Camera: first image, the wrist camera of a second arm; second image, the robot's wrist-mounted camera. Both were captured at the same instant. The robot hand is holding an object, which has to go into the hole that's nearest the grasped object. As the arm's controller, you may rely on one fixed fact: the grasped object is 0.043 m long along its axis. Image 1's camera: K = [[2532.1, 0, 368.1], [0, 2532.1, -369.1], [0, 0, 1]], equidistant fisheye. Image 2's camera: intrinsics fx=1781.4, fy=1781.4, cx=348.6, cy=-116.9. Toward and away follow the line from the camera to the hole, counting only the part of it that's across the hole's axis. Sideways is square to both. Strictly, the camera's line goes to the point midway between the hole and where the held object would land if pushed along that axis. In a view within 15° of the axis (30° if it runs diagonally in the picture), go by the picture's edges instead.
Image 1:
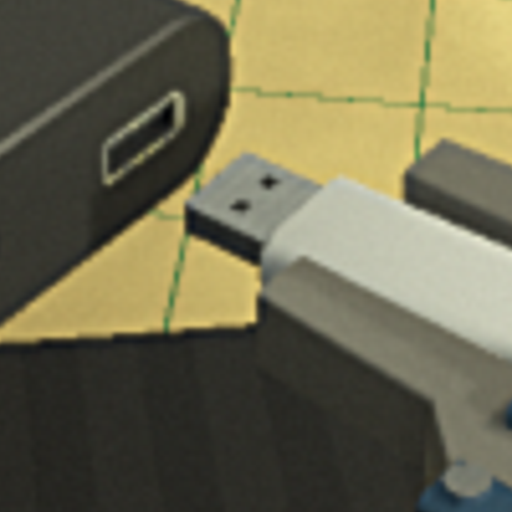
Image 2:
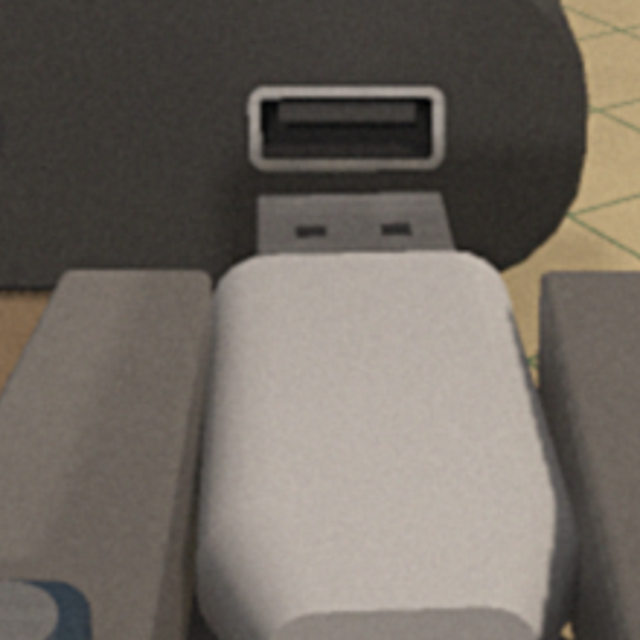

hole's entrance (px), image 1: (142, 136)
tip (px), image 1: (213, 190)
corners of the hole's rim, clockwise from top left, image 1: (107, 146), (176, 95), (176, 128), (108, 179)
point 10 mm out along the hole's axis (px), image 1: (211, 171)
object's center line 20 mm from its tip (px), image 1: (361, 258)
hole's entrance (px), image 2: (346, 128)
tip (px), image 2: (349, 225)
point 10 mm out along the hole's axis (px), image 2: (348, 185)
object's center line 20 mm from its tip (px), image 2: (367, 380)
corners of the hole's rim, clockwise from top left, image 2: (259, 96), (434, 95), (433, 159), (260, 160)
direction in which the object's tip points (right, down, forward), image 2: [-0.05, -0.24, 0.97]
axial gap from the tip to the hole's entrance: 10.4 mm
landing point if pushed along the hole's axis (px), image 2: (347, 163)
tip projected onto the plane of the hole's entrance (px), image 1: (143, 154)

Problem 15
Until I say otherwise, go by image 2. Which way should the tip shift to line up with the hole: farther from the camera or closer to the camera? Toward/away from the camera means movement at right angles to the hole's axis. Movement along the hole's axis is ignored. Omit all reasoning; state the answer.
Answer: closer

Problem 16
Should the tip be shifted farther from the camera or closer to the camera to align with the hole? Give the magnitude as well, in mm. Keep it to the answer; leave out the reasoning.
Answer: 2.6 mm closer

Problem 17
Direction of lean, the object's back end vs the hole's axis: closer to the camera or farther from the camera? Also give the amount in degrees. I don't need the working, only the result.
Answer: 0°

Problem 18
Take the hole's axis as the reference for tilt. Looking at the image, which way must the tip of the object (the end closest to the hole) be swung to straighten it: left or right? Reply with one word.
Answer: right

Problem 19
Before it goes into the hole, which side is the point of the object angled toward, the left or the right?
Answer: It's angled toward the left.

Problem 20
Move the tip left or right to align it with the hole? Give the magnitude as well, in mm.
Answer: 0.0 mm

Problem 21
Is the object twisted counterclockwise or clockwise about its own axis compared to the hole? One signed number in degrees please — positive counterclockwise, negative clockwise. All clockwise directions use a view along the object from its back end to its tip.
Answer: 0

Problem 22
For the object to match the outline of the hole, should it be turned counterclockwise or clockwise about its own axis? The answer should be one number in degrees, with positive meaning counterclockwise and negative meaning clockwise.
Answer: 0

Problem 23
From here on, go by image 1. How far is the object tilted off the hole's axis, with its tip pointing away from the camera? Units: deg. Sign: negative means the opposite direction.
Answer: -2

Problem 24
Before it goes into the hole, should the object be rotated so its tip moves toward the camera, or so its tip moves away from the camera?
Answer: It should be rotated so its tip moves away from the camera.

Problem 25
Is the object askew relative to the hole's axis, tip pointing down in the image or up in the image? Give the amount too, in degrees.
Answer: 2° down

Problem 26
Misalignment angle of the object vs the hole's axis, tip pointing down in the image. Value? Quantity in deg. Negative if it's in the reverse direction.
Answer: 2
